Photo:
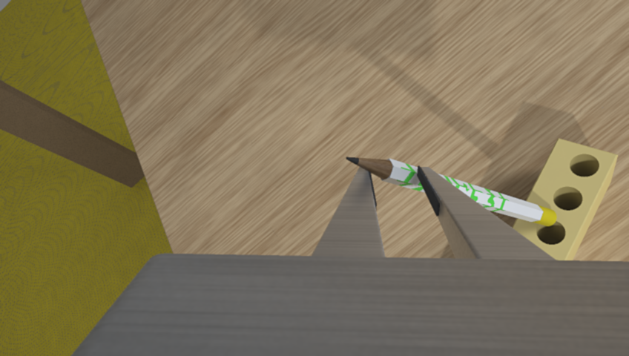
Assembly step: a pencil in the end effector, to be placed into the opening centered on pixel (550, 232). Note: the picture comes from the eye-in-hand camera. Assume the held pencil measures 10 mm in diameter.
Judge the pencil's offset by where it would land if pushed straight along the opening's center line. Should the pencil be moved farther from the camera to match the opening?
No

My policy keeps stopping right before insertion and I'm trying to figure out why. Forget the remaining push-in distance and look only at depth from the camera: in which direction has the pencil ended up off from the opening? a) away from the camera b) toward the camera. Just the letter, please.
a

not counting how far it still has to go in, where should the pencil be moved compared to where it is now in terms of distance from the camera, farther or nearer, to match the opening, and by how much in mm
nearer, 7.9 mm

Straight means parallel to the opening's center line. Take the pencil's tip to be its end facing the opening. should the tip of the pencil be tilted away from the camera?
no

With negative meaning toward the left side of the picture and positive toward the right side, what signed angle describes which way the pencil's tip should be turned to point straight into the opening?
-28.6°

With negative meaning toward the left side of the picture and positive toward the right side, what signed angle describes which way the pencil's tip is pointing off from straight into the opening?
+28.6°
